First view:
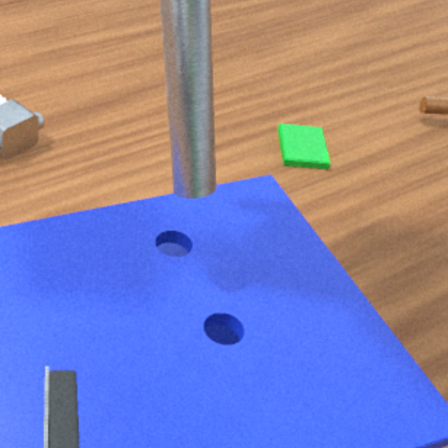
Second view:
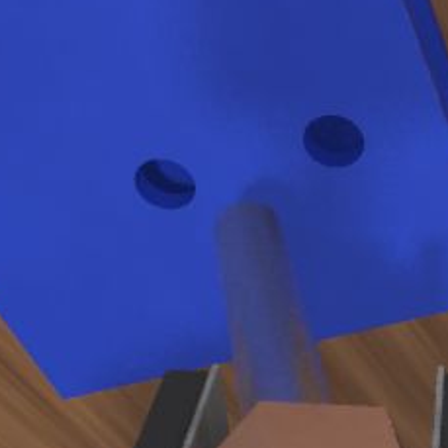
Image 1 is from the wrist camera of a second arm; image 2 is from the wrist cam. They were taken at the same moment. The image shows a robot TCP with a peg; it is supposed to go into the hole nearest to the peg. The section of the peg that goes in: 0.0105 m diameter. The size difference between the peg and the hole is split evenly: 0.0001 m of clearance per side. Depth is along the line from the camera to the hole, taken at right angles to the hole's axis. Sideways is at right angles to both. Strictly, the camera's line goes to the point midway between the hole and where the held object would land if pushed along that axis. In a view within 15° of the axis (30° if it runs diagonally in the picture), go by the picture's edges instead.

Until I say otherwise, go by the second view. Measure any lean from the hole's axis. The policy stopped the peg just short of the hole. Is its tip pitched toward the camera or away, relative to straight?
Its tip is pitched away from the camera.
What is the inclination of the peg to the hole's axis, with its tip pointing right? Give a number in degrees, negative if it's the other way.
-12
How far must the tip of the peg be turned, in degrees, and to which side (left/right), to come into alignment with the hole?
12 degrees, right
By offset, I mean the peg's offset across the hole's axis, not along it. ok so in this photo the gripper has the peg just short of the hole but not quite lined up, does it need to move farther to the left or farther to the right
farther to the right
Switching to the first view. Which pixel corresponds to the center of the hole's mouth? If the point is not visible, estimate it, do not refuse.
[173, 243]
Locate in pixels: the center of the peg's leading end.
[194, 188]
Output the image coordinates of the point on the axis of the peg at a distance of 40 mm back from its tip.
[186, 14]
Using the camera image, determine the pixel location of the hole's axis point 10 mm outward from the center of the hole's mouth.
[179, 217]
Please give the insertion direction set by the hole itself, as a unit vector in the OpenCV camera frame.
[-0.06, 0.62, 0.78]
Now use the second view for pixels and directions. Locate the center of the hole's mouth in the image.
[333, 141]
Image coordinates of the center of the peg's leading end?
[248, 231]
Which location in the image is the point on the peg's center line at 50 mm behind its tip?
[285, 399]
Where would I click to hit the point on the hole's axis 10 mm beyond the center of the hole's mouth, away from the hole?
[327, 171]
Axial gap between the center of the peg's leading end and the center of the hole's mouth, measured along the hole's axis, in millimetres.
29 mm
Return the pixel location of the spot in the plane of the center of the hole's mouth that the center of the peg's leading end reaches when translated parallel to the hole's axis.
[276, 138]
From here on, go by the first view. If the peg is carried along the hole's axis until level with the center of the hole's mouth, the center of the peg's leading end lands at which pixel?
[176, 269]
